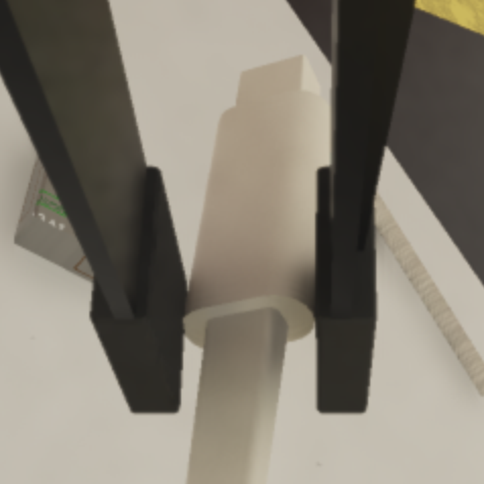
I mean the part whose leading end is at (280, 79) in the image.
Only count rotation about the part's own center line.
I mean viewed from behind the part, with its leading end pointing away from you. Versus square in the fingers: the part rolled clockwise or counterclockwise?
counterclockwise

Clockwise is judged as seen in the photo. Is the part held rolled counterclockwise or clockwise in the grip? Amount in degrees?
21° counterclockwise

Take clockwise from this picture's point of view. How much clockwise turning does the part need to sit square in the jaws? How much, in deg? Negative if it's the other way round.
21

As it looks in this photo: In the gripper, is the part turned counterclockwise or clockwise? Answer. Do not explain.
counterclockwise
